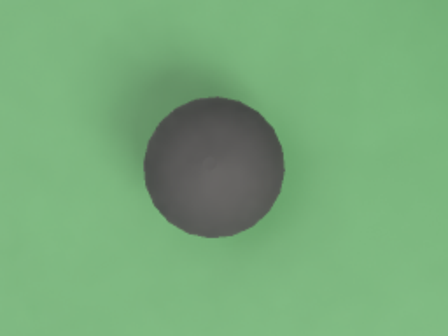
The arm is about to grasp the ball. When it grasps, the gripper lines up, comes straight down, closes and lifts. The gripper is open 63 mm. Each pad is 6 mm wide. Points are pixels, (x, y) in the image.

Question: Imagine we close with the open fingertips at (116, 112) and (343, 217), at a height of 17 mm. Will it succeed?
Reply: Yes
